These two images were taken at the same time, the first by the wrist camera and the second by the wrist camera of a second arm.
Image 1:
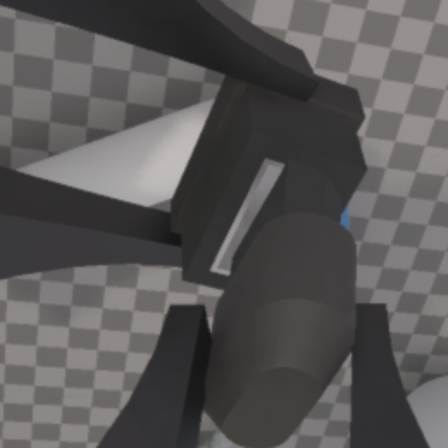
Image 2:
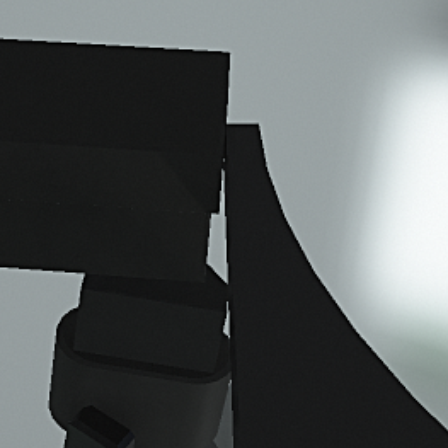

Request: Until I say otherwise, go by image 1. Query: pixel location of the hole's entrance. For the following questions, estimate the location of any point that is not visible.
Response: (272, 226)
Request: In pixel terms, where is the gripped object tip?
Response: (289, 220)
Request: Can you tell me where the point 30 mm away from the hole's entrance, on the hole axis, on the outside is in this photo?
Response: (290, 363)
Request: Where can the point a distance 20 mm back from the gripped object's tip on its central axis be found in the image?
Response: (279, 320)
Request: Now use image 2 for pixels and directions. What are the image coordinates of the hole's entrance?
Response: (103, 224)
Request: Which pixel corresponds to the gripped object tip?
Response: (157, 276)
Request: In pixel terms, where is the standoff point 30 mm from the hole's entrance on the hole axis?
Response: (110, 357)
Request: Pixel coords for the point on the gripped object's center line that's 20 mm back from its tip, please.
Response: (141, 372)
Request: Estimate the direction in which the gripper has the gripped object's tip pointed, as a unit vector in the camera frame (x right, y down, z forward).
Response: [0.15, -0.87, -0.47]
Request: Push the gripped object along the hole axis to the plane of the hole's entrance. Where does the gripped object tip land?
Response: (157, 234)
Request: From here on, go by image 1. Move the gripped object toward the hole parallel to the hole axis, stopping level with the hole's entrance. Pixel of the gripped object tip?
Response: (284, 186)
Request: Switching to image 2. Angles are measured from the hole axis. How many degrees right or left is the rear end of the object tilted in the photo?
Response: 8° left.
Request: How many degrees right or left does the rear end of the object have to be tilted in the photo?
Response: 8° right.
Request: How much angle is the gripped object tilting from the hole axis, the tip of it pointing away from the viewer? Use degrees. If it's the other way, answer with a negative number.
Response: 6
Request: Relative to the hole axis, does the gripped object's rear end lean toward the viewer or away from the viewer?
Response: Toward
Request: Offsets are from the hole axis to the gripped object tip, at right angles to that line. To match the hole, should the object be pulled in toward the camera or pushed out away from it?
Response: Pushed out
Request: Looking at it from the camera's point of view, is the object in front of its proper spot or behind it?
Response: front
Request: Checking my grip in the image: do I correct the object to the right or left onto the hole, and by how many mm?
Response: Left, 8 mm
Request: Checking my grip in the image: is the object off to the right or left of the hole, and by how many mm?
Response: Right, 8 mm
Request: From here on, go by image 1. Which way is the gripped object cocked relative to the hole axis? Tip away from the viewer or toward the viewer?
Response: Toward
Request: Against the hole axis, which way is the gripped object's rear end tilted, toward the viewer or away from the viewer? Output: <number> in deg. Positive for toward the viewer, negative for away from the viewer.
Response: -3
